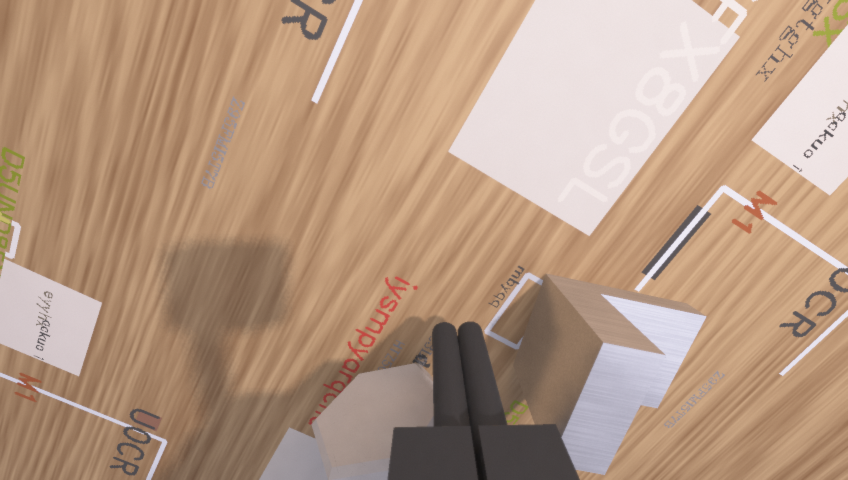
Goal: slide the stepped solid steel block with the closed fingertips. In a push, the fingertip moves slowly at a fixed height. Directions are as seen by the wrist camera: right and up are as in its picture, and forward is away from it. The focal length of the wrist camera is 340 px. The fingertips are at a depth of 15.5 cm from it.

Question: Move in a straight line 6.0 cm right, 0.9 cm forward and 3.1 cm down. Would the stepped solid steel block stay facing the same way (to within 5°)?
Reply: No.

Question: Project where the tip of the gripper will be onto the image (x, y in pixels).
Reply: (580, 397)

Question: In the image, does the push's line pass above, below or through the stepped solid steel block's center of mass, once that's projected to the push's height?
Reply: Below it

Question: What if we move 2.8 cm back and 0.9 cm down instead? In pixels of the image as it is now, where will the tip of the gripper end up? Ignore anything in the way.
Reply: (464, 382)

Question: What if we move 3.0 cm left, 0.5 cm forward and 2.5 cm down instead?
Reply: (393, 387)

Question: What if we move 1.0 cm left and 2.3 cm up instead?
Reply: (434, 287)
